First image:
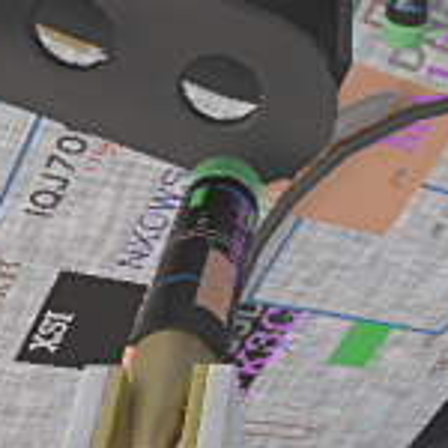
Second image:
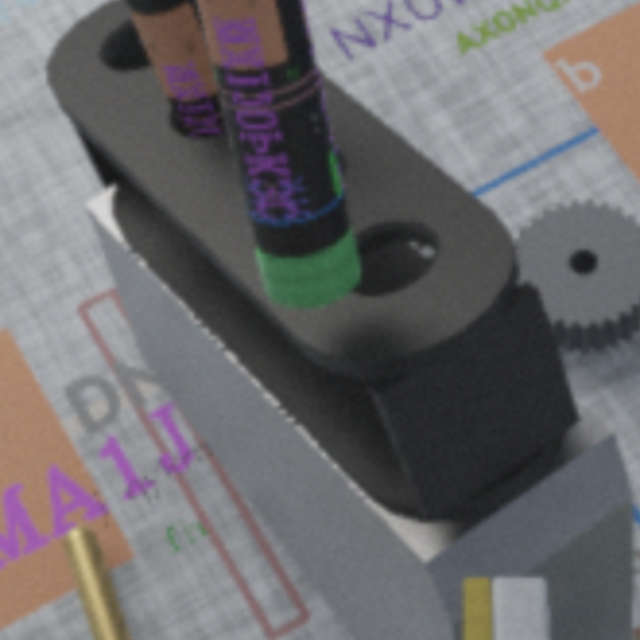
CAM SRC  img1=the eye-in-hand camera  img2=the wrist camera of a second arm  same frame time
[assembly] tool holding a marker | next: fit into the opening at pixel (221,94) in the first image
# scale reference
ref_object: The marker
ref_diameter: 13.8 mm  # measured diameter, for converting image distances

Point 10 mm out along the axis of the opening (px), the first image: [215, 121]
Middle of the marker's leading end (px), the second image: [314, 285]
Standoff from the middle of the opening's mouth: 0.009 m
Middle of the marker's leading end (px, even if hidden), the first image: [225, 190]

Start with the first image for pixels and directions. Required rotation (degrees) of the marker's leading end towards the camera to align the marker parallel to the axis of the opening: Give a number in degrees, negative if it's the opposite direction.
10.7
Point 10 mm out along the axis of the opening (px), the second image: [367, 207]
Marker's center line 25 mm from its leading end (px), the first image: [208, 248]

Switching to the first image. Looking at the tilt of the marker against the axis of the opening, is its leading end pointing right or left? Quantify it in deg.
2.5° right

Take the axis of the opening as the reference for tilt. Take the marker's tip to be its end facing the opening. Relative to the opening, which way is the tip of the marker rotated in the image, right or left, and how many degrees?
Right, 2.5 degrees
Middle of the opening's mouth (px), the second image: [386, 257]
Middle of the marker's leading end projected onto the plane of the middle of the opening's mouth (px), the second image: [332, 328]
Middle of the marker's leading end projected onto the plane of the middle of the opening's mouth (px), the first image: [230, 164]
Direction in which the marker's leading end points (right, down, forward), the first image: [-0.02, -0.43, 0.90]

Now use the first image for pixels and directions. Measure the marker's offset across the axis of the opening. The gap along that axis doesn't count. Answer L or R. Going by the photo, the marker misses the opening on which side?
R

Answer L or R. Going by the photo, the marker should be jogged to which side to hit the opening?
L
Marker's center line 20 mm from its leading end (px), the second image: [287, 164]

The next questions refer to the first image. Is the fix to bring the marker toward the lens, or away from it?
Toward the lens, 15 mm.

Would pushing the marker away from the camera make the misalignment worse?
Yes
